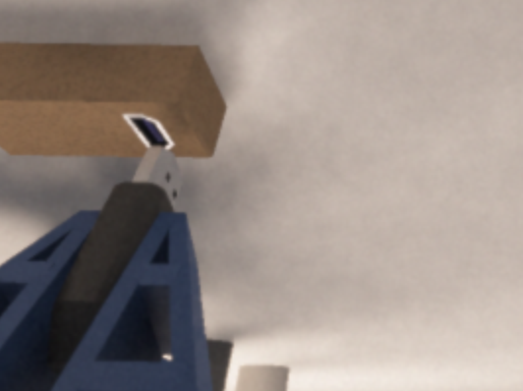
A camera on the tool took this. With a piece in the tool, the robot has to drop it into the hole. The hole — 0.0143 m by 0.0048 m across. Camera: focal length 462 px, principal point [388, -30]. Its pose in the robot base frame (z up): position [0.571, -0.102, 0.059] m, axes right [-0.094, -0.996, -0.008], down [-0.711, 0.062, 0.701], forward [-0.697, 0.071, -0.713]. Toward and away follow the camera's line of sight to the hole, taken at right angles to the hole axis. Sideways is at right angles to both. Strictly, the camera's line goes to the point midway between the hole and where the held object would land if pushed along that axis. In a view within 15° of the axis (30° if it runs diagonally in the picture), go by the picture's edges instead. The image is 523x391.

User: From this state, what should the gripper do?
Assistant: Tilt the piece's tail end 4° right and 9° away from the camera, pivoting on its leading end. Shift the piece 5.5 mm left. Then guide it straight in.

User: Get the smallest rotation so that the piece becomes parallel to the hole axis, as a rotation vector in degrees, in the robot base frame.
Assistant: [-1, -10, 0]

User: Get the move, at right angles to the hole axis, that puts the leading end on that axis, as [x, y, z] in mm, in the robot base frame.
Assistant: [2.9, 4.6, 0.0]

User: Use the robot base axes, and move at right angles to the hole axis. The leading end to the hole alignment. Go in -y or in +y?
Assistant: +y

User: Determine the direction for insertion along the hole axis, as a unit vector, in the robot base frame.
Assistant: [0.00, 0.00, -1.00]

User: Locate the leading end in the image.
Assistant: [168, 166]

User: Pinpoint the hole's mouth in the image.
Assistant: [151, 133]

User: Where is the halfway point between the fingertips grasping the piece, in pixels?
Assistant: [141, 237]

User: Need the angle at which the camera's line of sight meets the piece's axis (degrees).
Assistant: 61°

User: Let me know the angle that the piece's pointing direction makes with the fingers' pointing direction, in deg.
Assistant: 8°

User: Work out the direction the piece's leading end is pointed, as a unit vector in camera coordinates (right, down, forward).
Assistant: [0.00, -0.57, 0.82]

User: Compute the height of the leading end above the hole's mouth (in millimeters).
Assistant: 6.0 mm

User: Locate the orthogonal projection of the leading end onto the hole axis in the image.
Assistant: [140, 160]

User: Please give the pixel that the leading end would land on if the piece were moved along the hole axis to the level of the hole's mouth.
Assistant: [178, 138]
